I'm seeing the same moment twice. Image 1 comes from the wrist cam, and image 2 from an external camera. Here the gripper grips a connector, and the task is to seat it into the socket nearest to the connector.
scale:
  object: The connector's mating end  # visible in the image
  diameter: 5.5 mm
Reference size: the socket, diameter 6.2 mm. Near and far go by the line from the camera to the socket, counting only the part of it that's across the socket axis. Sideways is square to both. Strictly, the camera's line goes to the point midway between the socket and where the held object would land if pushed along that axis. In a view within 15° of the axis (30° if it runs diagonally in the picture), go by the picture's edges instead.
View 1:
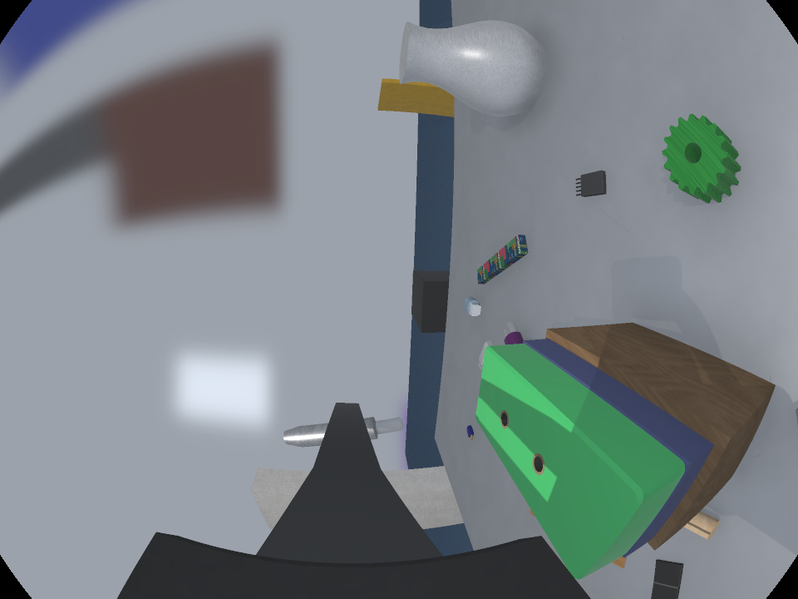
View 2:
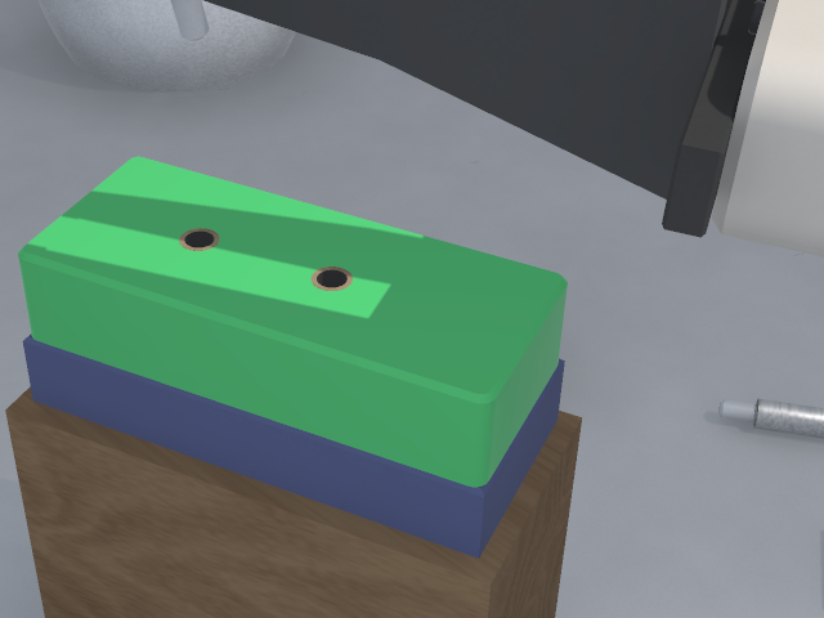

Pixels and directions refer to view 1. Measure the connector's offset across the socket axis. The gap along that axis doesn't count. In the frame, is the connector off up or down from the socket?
up
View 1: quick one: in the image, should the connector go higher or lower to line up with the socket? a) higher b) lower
b
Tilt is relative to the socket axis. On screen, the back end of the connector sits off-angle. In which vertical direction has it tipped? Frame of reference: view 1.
Down
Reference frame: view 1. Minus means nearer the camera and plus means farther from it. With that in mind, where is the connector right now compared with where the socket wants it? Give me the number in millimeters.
-2.4 mm
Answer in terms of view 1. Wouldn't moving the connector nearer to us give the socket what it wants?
No
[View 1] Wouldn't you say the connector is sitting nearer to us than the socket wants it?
Yes
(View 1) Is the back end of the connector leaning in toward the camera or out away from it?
away
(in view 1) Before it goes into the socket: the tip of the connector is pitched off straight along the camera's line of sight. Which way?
Toward the lens
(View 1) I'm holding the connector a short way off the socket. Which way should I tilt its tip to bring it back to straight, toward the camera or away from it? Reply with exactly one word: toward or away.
away
